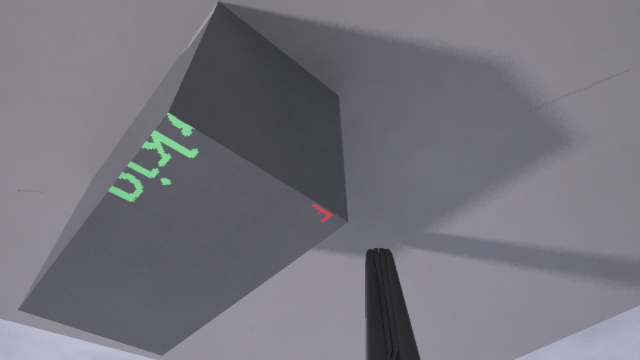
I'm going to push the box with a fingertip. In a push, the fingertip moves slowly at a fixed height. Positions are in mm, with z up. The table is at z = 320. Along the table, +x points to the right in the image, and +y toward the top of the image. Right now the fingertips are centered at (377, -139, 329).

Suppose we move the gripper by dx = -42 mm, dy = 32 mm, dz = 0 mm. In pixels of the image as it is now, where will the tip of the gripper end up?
(216, 174)

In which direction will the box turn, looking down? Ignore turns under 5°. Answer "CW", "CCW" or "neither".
neither
